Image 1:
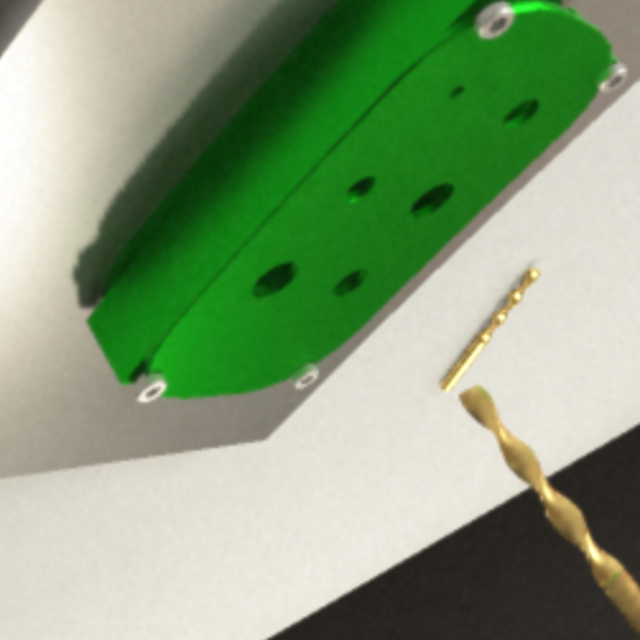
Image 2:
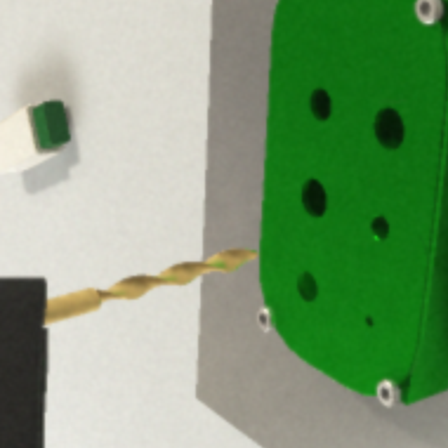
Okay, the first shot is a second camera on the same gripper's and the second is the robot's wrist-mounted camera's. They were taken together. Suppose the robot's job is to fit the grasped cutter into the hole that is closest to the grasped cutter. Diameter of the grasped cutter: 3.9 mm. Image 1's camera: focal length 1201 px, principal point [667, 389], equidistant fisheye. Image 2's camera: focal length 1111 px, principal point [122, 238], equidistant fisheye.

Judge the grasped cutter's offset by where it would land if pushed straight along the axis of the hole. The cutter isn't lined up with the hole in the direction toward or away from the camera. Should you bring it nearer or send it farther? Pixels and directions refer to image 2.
Farther

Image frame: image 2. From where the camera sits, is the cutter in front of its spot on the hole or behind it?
in front

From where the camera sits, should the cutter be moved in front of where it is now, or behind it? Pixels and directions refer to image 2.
behind

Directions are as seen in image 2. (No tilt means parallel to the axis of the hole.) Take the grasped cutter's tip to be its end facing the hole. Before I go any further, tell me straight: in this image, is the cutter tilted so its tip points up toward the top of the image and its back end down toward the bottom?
Yes

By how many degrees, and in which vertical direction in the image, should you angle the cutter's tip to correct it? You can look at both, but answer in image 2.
2° down

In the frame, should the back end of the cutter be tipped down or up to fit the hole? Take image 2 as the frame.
up
